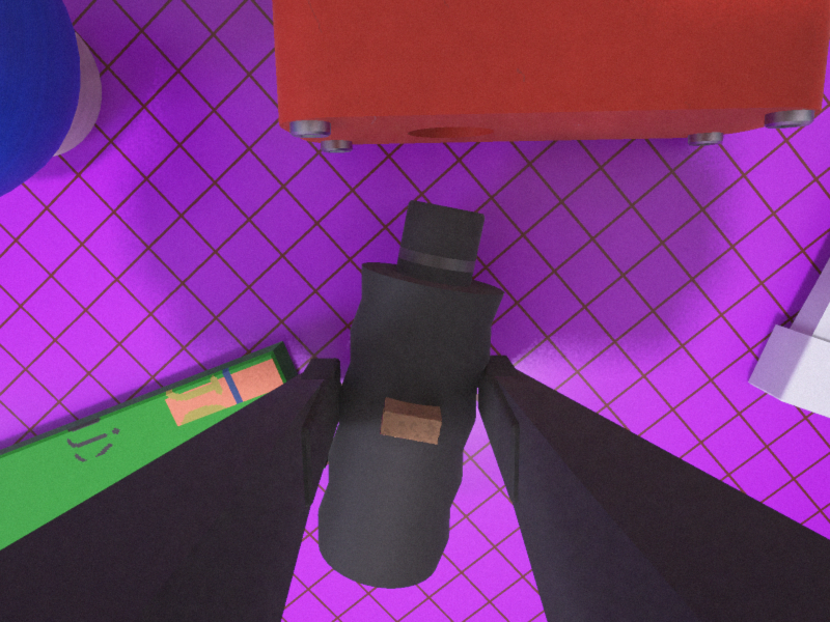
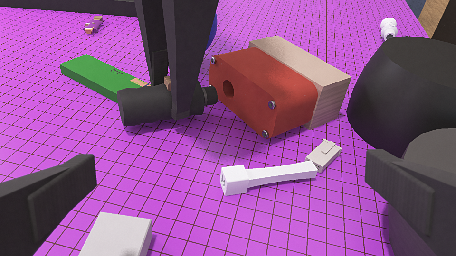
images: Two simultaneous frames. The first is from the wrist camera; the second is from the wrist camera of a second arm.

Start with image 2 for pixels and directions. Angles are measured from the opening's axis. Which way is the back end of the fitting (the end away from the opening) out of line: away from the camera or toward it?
Away from the camera
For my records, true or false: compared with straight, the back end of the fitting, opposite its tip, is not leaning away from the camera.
False
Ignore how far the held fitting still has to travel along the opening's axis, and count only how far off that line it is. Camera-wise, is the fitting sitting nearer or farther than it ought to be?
farther
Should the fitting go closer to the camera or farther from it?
Closer
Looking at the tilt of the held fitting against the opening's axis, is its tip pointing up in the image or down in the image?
down
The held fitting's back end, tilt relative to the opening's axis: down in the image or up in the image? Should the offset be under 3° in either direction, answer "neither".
up
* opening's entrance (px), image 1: x=450, y=132
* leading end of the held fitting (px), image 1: x=447, y=206
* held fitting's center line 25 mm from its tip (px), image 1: x=420, y=339
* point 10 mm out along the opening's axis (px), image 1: x=450, y=191
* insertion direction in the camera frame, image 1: [-0.02, -0.98, -0.19]
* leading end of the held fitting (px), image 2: x=214, y=95
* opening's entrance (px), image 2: x=228, y=89
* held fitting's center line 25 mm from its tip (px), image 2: x=182, y=99
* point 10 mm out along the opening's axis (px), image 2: x=217, y=92
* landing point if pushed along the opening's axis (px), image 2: x=227, y=91
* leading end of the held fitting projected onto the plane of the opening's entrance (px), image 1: x=447, y=134
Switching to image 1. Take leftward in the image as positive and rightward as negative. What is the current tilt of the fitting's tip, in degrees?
-12°
